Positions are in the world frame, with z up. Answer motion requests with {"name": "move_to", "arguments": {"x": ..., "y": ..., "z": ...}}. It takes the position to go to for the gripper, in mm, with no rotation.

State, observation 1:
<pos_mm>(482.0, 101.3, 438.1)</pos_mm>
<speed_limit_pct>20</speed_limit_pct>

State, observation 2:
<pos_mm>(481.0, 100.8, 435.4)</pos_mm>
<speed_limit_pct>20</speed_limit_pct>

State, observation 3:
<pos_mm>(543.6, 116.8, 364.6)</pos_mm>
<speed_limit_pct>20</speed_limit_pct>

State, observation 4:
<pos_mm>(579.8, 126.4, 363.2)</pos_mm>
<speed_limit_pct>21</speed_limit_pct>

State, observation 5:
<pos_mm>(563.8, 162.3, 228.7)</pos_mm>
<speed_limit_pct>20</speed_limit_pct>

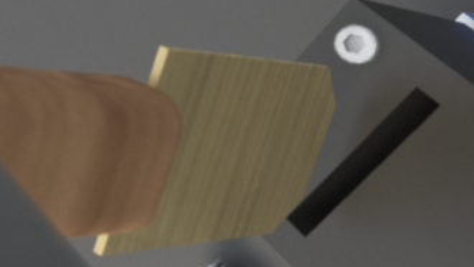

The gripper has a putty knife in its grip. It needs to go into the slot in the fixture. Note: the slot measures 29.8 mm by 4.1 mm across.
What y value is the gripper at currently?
162.3
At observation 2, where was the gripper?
(481.0, 100.8, 435.4)
